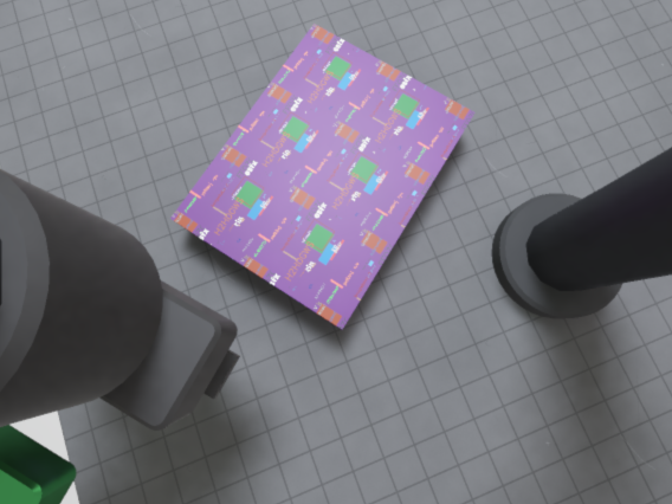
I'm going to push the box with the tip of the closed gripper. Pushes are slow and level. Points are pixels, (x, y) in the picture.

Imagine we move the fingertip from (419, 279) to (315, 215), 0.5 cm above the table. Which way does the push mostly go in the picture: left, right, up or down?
left

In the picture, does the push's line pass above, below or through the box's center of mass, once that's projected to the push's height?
Below it

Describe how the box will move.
It slides, and turns clockwise by about 20° (seen from above).
